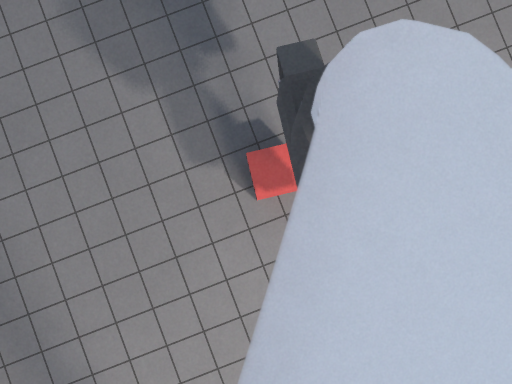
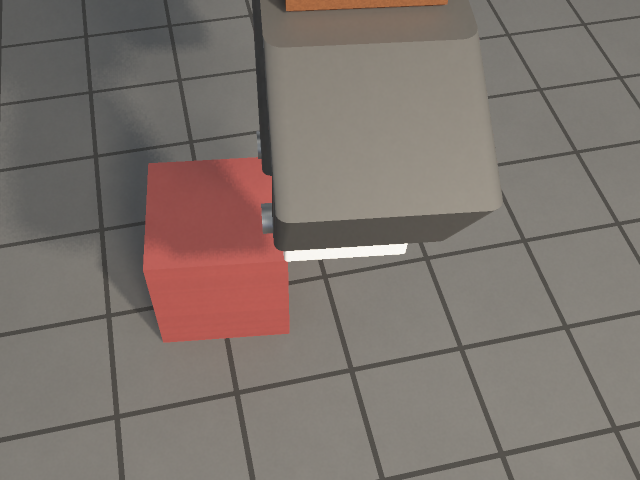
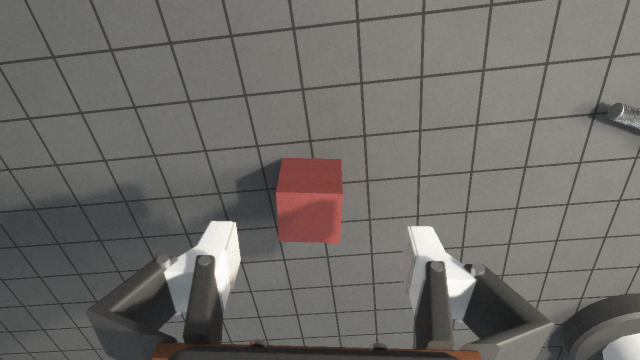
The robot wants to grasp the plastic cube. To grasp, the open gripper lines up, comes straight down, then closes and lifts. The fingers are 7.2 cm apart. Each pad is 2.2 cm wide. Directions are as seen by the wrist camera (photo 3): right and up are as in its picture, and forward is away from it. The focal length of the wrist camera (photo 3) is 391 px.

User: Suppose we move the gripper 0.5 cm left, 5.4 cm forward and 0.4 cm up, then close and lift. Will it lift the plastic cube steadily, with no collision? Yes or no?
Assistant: No

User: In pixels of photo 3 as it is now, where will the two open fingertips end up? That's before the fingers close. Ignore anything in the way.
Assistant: (250, 219) and (375, 222)

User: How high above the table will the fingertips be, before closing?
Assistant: 3.9 cm

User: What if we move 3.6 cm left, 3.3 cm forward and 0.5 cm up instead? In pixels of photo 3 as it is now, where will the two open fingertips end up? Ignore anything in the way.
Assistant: (181, 222) and (320, 225)

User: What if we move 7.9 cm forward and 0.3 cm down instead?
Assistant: (264, 226) and (377, 229)

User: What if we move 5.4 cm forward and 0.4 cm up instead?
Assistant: (257, 218) and (383, 222)
